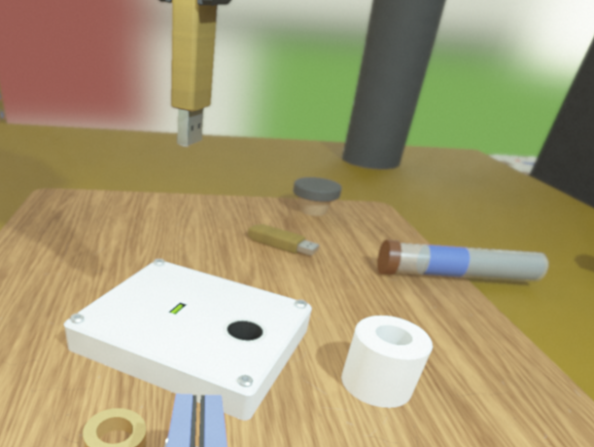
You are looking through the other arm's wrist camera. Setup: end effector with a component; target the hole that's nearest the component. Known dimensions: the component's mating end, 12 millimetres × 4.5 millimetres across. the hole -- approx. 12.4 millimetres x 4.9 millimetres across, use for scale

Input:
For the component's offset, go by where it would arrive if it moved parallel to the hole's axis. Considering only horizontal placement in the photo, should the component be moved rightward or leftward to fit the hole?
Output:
It should be moved leftward.

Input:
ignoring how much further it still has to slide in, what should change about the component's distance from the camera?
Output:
make it farther

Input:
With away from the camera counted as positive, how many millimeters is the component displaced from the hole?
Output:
-11.8 mm
